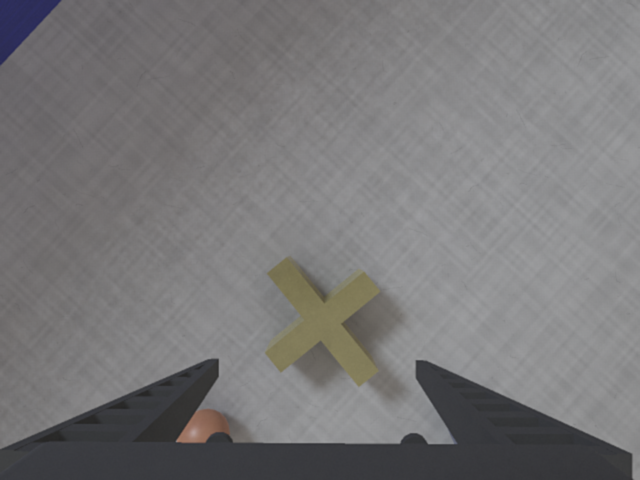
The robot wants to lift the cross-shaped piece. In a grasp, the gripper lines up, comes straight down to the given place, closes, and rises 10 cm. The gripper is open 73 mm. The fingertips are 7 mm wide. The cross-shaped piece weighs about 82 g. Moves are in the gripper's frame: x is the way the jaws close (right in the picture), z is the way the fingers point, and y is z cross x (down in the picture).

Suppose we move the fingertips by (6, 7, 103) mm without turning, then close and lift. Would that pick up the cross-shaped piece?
No.

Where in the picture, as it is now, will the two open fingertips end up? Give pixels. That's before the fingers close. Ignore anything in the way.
(271, 325) and (381, 325)

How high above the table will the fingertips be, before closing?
34 mm
